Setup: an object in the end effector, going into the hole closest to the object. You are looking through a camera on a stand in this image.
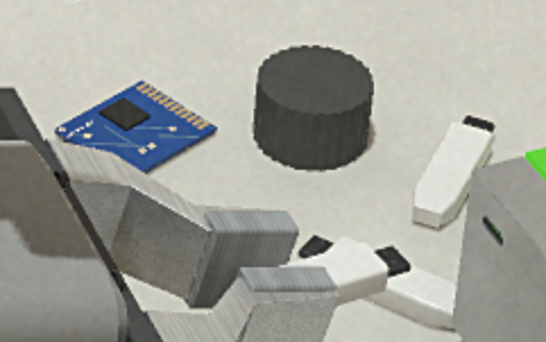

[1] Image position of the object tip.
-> [401, 258]
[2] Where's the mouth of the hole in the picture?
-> [492, 230]
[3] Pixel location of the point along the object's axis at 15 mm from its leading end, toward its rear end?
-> [343, 275]
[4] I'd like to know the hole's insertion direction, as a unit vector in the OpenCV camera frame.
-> [0.89, -0.18, 0.42]
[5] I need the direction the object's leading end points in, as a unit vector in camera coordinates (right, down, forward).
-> [0.85, -0.18, 0.50]
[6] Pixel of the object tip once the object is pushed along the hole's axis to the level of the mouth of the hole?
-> [494, 232]
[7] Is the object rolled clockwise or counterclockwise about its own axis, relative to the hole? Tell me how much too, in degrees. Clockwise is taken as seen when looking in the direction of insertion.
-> Hard to tell from this view: probably between 5.0° clockwise and 23.0° counterclockwise. I'd look again from closer, or from another side.
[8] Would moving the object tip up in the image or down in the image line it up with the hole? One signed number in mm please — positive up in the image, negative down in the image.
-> +0.5
